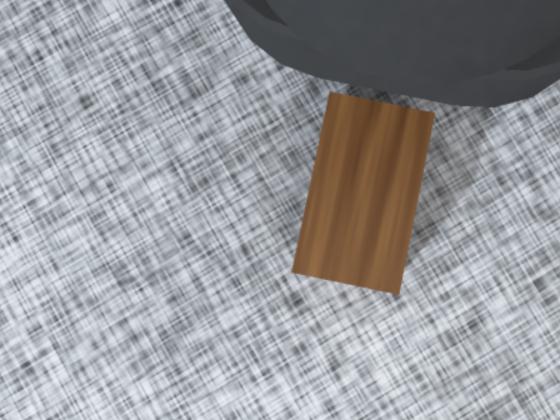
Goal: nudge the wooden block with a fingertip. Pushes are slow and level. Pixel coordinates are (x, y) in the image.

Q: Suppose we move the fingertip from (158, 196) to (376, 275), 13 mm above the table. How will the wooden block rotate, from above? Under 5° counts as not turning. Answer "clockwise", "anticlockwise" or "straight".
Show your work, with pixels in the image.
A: In the image, it goes mostly right.
The center of mass is at (363, 194).
The push's line passes below the center of mass.
Pushing right, below the center of mass, turns it counterclockwise.
Answer: anticlockwise
